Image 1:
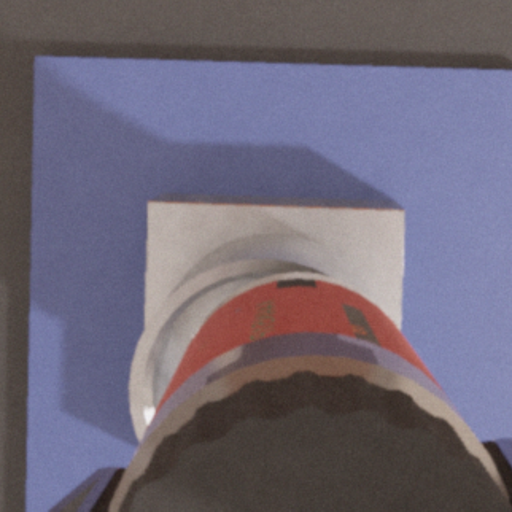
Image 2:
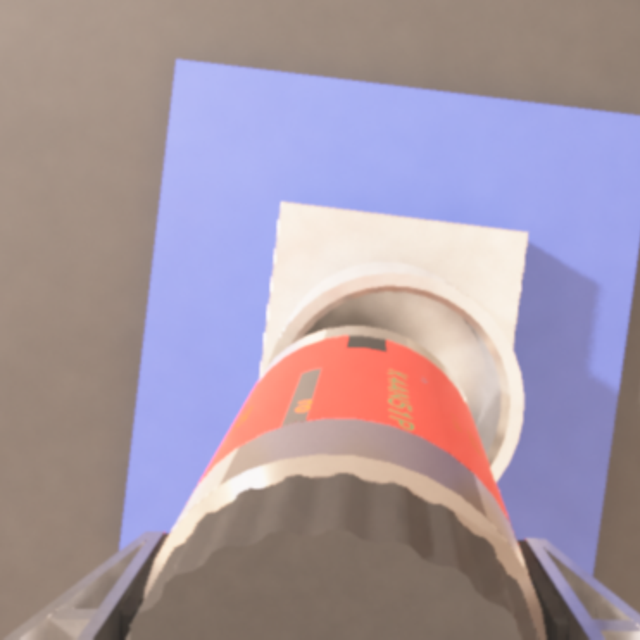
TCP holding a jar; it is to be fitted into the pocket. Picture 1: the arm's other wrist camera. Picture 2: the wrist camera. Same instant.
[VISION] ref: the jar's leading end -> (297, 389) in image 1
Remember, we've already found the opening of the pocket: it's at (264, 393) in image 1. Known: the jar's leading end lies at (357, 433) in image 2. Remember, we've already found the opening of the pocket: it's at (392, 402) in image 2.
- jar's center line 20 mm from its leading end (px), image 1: (300, 425)
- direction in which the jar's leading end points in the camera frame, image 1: [-0.04, 0.06, 1.00]
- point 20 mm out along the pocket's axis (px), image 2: (398, 431)
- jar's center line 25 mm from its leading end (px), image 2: (352, 488)
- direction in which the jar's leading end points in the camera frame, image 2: [0.08, -0.10, 0.99]
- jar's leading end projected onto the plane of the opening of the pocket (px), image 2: (357, 420)
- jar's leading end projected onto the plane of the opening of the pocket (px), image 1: (298, 372)
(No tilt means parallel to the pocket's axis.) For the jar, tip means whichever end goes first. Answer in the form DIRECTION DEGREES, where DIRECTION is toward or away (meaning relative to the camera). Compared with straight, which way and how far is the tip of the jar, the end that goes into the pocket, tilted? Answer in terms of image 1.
away 5.1
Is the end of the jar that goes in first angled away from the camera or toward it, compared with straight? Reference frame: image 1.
away
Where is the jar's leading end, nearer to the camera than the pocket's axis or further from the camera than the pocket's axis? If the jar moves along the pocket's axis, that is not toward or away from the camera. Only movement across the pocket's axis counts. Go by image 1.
nearer
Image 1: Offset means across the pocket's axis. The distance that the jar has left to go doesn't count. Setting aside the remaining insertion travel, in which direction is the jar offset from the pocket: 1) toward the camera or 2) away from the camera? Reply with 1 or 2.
1
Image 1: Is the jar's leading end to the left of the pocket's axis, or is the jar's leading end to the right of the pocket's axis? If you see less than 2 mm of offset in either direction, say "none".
right
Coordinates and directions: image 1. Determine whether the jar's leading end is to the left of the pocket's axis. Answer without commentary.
no
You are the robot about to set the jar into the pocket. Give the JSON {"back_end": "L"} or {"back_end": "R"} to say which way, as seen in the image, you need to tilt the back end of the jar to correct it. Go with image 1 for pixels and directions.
{"back_end": "L"}
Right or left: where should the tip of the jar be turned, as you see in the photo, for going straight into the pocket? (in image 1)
right
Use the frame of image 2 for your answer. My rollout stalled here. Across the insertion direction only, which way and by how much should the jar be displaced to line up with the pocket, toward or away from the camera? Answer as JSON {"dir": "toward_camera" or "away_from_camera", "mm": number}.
{"dir": "toward_camera", "mm": 3}
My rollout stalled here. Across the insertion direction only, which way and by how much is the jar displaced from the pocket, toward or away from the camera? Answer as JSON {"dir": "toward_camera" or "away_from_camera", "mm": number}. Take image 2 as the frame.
{"dir": "away_from_camera", "mm": 3}
